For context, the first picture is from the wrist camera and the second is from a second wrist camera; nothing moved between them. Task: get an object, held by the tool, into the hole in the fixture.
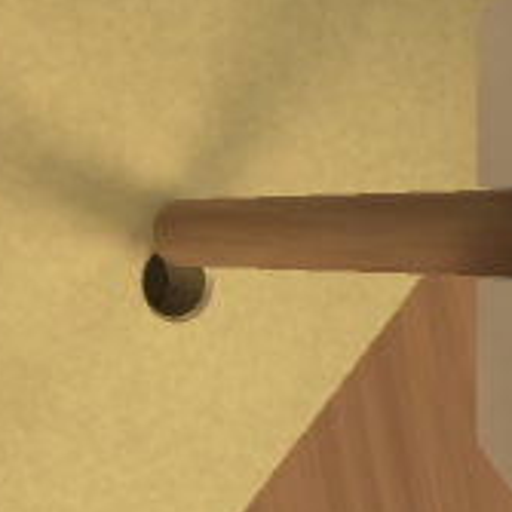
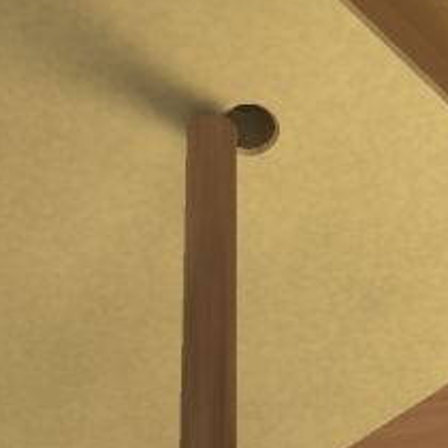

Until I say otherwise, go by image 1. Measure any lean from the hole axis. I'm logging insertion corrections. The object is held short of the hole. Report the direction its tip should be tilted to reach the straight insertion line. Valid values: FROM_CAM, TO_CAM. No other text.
TO_CAM
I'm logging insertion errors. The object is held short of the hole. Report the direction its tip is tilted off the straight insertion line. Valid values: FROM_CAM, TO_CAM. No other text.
FROM_CAM
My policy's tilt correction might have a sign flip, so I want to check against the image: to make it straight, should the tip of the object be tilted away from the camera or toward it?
The tip should be tilted toward the camera.
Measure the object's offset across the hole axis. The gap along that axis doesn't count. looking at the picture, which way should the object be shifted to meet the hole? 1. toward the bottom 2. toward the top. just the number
1
